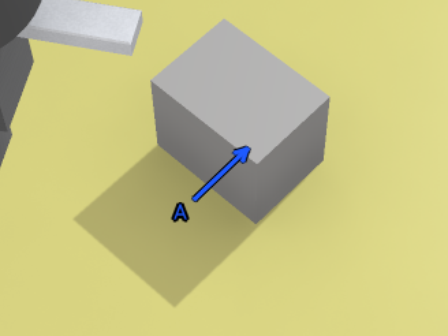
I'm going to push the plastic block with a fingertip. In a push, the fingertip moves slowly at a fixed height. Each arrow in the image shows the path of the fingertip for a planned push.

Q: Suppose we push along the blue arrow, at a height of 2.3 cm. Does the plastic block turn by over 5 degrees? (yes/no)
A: yes
